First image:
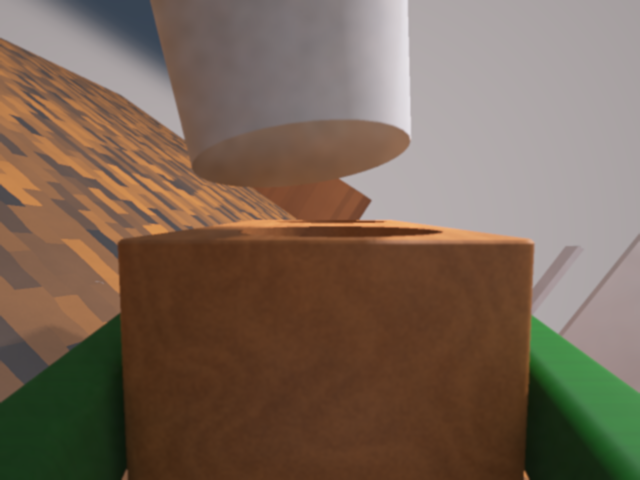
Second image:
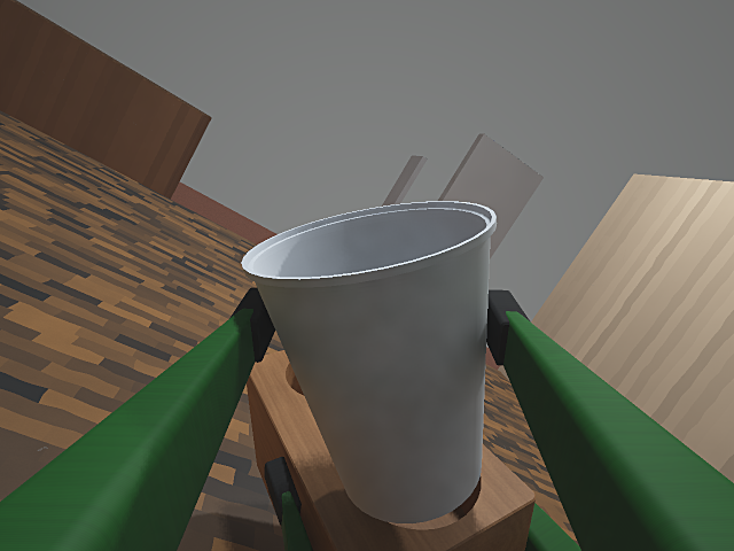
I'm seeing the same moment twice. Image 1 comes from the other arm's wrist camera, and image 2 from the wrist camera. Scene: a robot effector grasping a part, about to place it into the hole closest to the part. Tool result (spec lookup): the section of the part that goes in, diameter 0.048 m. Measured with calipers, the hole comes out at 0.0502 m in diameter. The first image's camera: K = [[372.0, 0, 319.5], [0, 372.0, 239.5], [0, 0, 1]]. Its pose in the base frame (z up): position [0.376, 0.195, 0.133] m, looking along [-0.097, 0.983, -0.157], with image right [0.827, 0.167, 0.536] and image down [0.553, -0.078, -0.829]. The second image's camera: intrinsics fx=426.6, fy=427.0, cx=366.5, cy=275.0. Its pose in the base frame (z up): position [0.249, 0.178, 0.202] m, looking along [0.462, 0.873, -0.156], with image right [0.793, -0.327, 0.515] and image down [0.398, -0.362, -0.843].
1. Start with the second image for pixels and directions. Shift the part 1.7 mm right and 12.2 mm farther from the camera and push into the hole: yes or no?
No. Tilt the part's back end 11 deg right, pivoting on its tip. Then make that move, and guide it straight in.
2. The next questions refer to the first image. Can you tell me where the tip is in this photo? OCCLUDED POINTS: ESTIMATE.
[302, 162]
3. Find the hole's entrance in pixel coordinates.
[339, 230]
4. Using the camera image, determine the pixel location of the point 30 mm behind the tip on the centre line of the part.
[285, 35]
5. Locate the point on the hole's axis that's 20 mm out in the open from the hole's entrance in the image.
[339, 150]
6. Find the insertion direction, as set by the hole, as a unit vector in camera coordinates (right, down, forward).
[0.00, 1.00, 0.08]
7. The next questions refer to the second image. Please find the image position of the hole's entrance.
[414, 469]
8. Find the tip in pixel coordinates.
[410, 462]
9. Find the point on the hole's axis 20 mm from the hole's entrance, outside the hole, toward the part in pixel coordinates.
[416, 428]
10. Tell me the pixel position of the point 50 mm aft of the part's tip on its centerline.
[386, 334]
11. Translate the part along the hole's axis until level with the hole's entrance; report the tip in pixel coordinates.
[408, 495]
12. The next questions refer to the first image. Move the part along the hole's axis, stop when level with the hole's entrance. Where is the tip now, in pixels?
[303, 232]
